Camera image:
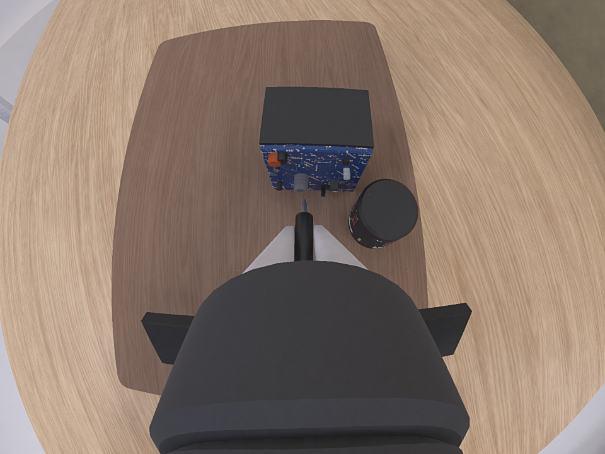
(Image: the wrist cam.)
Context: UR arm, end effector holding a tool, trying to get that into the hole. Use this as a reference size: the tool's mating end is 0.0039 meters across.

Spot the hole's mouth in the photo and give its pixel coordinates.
[300, 190]
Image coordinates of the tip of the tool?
[304, 198]
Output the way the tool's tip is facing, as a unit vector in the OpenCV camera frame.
[0.02, -0.80, 0.60]
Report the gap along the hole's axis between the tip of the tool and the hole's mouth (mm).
7 mm
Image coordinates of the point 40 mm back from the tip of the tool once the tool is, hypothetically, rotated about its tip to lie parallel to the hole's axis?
[302, 256]
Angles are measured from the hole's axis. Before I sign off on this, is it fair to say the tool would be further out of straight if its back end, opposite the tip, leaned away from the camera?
No
